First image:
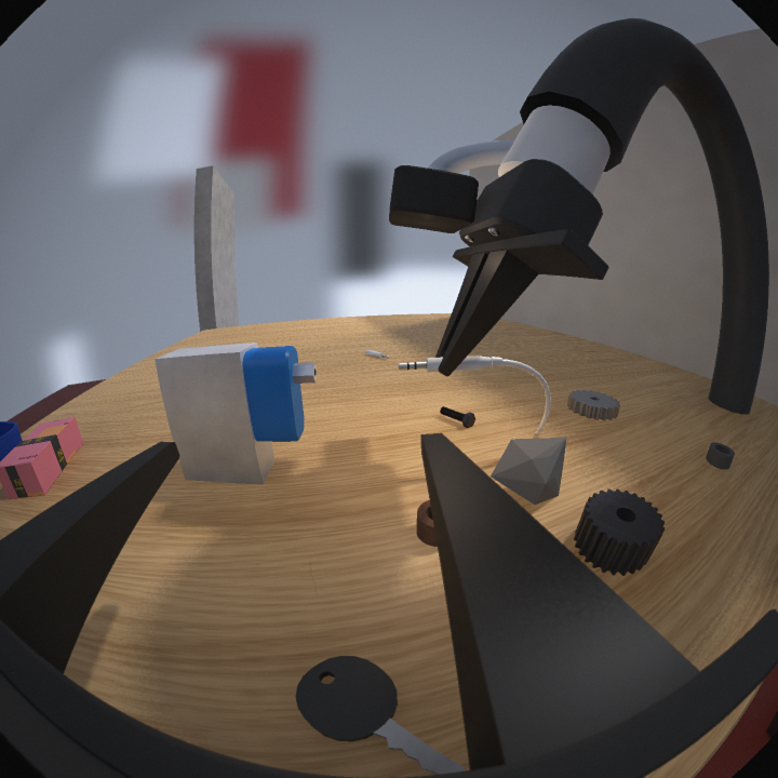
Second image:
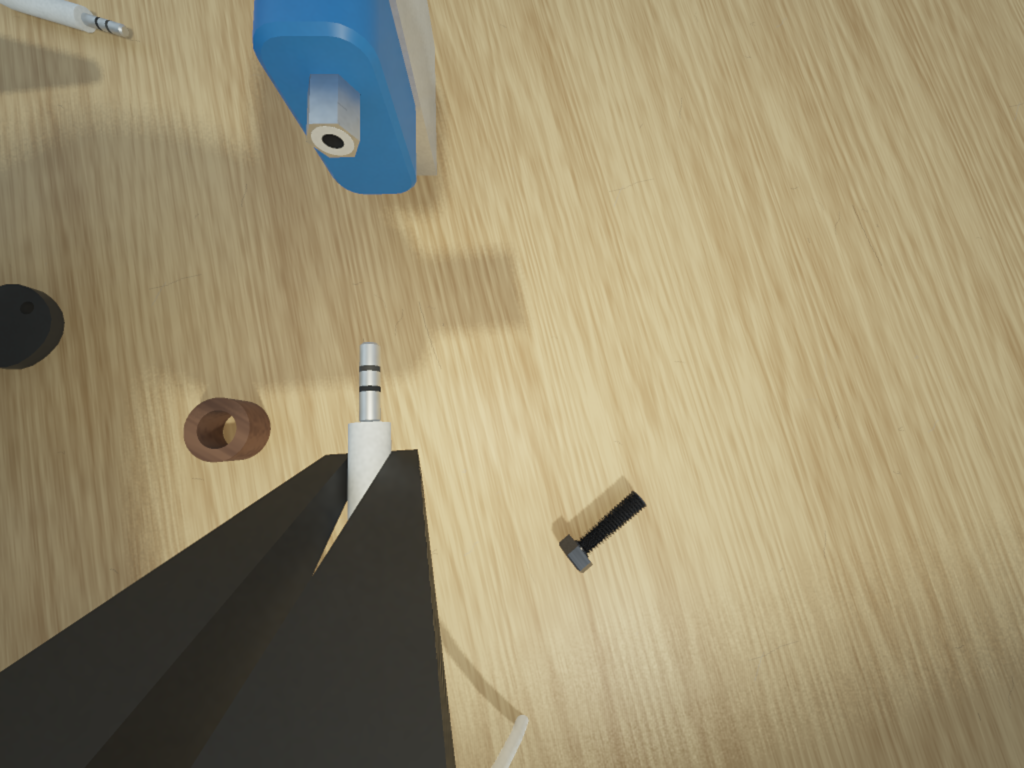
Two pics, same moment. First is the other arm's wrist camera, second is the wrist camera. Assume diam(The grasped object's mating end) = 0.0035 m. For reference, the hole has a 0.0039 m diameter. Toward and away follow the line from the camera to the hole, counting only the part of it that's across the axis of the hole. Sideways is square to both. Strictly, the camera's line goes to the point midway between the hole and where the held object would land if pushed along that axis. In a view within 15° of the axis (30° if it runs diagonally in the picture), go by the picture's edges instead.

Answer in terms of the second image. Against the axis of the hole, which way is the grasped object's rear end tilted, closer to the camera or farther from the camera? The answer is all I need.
closer
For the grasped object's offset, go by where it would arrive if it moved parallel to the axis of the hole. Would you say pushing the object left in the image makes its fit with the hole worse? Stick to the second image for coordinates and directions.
No
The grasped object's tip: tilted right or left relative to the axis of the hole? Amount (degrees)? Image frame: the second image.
0°
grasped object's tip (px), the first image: (398,366)
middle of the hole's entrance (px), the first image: (315,372)
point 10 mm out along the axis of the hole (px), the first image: (336,371)
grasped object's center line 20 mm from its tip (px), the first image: (439,364)
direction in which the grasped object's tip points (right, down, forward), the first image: [-1.00, 0.06, -0.04]
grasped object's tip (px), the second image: (369,343)
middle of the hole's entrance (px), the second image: (333,141)
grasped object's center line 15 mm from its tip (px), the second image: (369,429)
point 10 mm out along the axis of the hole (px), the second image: (332,190)
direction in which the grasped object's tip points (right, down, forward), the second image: [-0.06, -0.99, 0.16]
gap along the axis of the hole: 38.9 mm
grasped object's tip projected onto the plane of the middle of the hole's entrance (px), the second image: (371,142)
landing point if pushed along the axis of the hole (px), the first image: (317,369)
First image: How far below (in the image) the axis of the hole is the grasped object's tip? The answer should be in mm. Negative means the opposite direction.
-1.5
